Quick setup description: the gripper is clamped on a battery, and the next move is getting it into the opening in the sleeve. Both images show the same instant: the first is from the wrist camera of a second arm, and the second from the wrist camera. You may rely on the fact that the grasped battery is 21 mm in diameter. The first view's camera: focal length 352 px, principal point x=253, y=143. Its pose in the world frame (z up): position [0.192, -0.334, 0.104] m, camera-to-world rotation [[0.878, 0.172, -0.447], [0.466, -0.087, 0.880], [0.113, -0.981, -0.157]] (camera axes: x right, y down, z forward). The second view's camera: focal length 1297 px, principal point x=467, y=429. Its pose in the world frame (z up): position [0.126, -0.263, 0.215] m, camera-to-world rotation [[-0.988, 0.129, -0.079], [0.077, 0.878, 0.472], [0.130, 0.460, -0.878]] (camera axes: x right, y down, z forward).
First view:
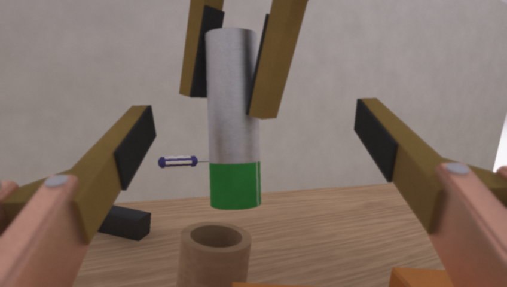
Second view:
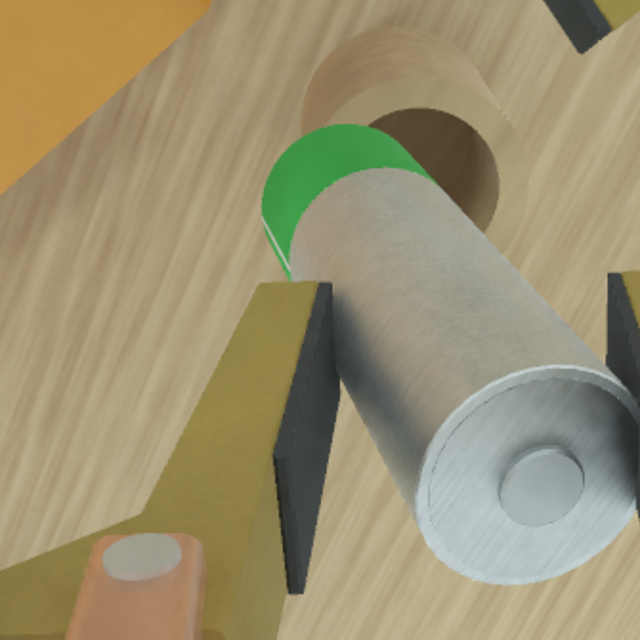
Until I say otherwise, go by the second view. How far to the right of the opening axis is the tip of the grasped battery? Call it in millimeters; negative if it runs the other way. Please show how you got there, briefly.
Tip at x=343, y=204, opening at x=418, y=190
Gap along the axis ≈ 18.5 mm
Pushed straight in, it lands at x=336, y=163
Its miss has a component of 73.0 px to the left
Scale that way ≈ 7.11 px/mm
Offset = 73.0 / 7.11 = 10.3 mm
So: -10.3
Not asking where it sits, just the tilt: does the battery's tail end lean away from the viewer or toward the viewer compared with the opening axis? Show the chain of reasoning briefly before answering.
Tip at x=343, y=204
50 mm back along its center line: x=464, y=376
If it were straight, that would be at x=367, y=370
The difference has a component of 32.2 px away from the viewer
At about 9.61 px/mm, that's 32.2 / 9.61 = 3.4 mm
Its tail end leans asin(3.4 / 50) = 4° that way, so its tip points toward the viewer
So: away
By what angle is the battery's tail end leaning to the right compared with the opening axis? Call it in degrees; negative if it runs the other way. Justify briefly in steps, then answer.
Tip at x=343, y=204
50 mm back along its center line: x=464, y=376
If it were straight, that would be at x=367, y=370
The difference has a component of 92.2 px to the right
At about 10.64 px/mm, that's 92.2 / 10.64 = 8.7 mm
Its tail end leans asin(8.7 / 50) = 10° that way, so its tip points to the left
So: 10
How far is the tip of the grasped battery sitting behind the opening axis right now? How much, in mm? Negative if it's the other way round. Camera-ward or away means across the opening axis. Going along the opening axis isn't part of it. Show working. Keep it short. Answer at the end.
The second view: tip at x=343, y=204, opening at x=418, y=190
The first view: tip at x=235, y=205, opening at x=216, y=235
Let g be the gap along the axis, d the offset away from the second view's camera, and s the offset to the right in the second view
s ≈ -10.3 mm
In the second view it looks -1.2 mm out along the axis: 0.31 g + 0.95 d + 0.08 s = -1.2
In the first view it looks 12.8 mm out along the axis: 0.91 g + 0.37 d + 0.17 s = 12.8
Solving: g = 18.6 mm, d = -6.5 mm
So: -6.5
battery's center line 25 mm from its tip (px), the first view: x=234, y=144
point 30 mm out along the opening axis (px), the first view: x=223, y=170
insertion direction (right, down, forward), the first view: [-0.11, 0.98, 0.16]
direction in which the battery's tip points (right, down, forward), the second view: [-0.31, -0.47, 0.83]
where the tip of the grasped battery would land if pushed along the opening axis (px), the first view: x=231, y=246
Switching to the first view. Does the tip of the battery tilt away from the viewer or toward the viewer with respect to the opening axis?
toward
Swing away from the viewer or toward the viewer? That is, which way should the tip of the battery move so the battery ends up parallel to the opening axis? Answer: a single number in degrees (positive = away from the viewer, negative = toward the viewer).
8
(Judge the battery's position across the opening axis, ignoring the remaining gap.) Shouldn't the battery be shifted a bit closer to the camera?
No
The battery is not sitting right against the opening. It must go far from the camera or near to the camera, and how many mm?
Far from the camera, by 9.9 mm.
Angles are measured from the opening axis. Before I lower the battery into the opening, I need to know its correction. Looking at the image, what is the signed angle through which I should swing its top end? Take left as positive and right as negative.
-8°
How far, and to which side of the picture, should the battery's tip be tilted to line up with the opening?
8° to the left
